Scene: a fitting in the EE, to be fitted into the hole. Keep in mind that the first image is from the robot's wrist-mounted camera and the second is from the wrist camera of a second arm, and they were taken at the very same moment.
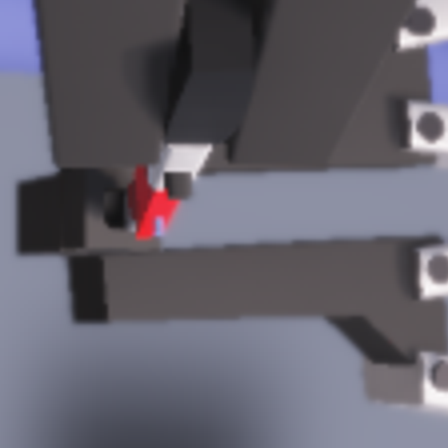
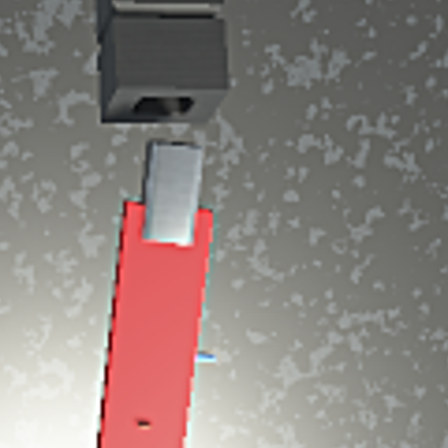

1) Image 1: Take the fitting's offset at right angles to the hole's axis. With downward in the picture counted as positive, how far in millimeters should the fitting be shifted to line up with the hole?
-0.8 mm
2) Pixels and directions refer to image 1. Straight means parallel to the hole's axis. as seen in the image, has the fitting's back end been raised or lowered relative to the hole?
it's been raised.
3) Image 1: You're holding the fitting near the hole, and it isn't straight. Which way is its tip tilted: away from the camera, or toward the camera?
away
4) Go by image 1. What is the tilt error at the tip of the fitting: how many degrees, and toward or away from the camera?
21° away from the camera
